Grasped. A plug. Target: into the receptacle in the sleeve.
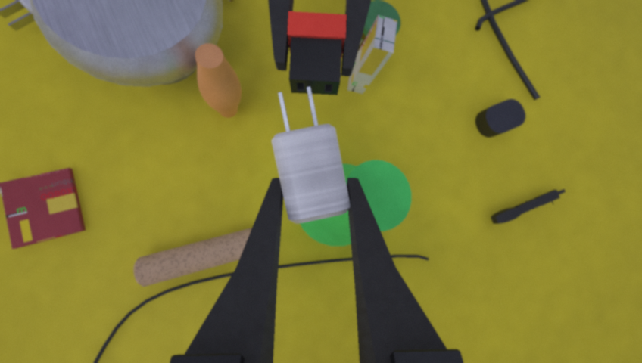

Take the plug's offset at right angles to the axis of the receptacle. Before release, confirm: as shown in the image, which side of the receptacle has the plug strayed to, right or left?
Left

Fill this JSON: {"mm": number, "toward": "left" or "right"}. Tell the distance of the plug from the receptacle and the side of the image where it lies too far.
{"mm": 9.0, "toward": "left"}

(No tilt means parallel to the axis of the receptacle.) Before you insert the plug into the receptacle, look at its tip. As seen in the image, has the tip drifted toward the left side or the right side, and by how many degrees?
The left side, 14 degrees

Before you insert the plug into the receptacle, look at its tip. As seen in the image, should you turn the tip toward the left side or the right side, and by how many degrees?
The right side, 14 degrees

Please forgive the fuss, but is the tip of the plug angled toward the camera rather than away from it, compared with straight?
Yes
